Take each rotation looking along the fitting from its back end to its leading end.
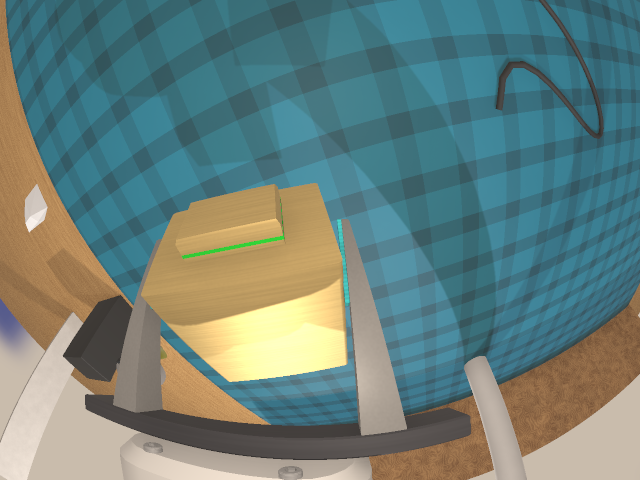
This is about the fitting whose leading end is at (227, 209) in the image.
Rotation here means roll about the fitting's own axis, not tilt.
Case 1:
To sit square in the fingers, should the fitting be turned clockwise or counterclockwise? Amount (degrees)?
8° counterclockwise
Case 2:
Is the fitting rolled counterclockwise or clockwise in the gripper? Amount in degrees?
8° clockwise
